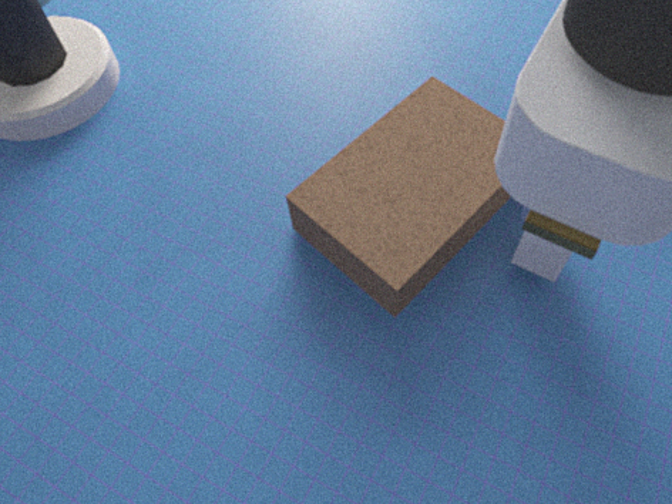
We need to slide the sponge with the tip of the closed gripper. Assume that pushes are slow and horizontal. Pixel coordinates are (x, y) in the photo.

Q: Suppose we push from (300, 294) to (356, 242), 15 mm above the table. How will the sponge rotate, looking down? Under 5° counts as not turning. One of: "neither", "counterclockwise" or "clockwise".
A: neither
